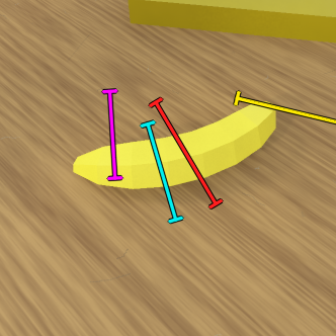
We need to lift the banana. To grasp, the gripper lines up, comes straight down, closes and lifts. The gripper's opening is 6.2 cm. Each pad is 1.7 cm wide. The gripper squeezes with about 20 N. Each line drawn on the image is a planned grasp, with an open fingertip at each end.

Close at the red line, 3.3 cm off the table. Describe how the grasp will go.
The fingers miss it, and close on air.
